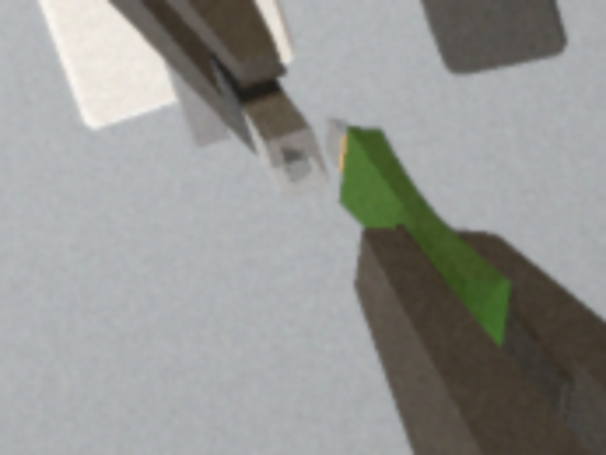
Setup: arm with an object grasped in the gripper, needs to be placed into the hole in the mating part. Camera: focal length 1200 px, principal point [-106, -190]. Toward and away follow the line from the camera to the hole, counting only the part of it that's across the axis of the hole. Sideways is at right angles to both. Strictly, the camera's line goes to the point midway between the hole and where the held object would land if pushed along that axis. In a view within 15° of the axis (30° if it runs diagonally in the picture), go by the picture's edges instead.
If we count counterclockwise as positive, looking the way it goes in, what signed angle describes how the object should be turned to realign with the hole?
22°

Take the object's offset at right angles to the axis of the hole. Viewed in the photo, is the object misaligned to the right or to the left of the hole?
Right

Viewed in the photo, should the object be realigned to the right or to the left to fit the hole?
Left

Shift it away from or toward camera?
Away
